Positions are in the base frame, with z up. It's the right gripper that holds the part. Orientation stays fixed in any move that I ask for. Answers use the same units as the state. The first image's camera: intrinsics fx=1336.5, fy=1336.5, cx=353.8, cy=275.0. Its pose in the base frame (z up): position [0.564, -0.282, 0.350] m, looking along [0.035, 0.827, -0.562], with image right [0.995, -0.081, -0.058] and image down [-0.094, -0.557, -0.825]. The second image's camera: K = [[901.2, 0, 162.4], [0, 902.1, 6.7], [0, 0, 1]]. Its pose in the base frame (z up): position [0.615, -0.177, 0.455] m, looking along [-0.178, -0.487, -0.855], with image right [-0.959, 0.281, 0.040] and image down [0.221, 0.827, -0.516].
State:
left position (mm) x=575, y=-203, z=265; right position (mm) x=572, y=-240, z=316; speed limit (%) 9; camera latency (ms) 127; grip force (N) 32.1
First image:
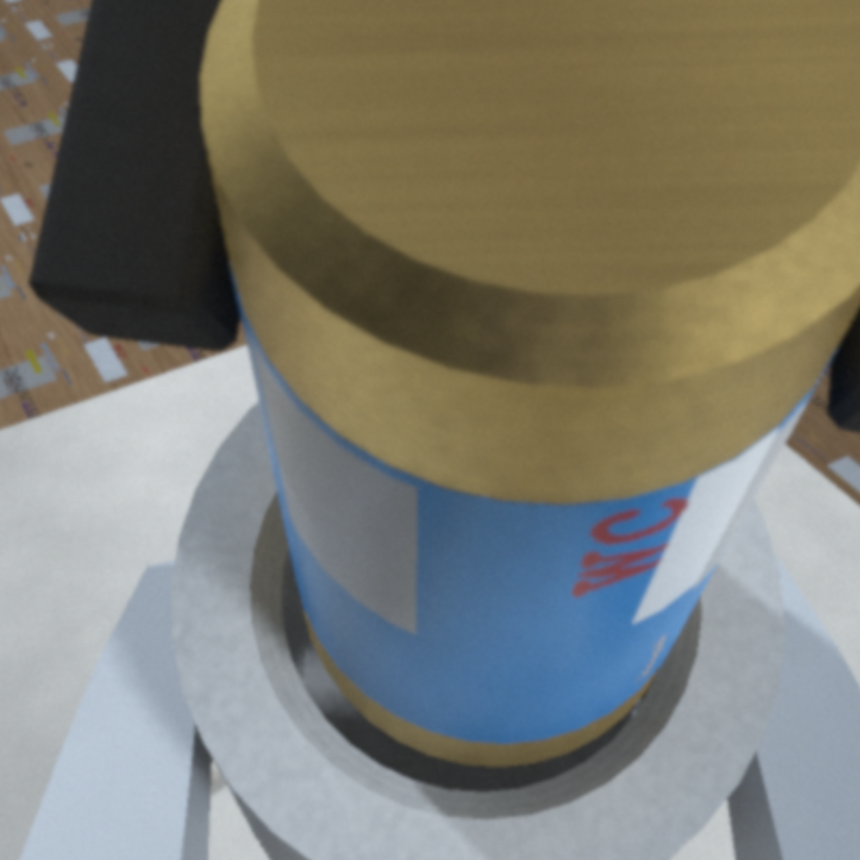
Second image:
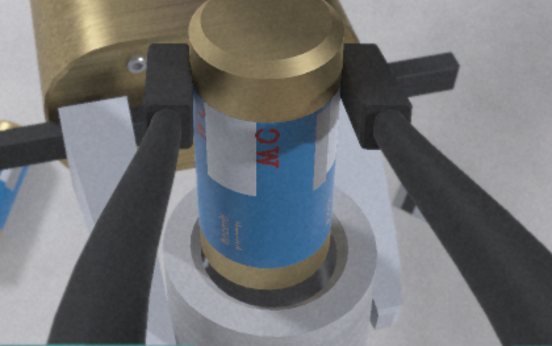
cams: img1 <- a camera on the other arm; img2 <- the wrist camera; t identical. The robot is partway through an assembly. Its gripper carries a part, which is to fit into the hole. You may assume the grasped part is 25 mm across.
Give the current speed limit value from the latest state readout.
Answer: 9%

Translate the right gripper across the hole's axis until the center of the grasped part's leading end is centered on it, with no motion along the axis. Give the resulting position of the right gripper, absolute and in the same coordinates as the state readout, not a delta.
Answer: x=571, y=-240, z=316

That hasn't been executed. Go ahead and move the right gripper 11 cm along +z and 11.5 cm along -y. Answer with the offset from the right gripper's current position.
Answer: x=0, y=-115, z=110
